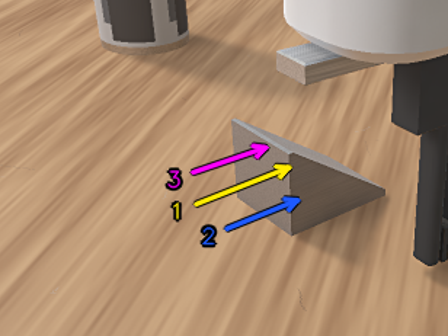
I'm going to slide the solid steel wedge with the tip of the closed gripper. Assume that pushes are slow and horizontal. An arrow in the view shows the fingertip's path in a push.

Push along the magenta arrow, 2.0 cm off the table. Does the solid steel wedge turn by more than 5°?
Yes
